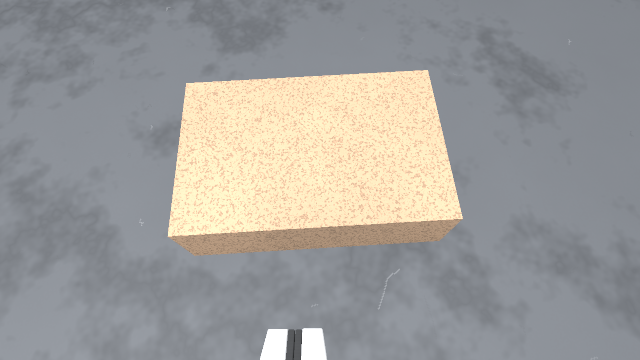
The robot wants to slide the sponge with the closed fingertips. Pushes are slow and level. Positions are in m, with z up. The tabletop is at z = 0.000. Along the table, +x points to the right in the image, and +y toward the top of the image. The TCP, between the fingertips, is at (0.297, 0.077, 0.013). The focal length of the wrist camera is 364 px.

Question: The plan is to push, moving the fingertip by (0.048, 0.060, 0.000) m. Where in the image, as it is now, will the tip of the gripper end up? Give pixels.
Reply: (415, 182)

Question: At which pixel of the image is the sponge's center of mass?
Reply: (312, 161)

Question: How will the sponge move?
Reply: It slides, and turns counterclockwise by about 25° (seen from above).

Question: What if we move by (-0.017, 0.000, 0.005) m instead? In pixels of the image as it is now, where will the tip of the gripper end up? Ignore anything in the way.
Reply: (244, 340)

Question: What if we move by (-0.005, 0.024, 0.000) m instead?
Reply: (283, 271)

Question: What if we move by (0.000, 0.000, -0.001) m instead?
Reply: (296, 341)

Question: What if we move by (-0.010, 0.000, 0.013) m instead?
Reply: (262, 340)

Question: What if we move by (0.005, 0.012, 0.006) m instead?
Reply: (309, 302)
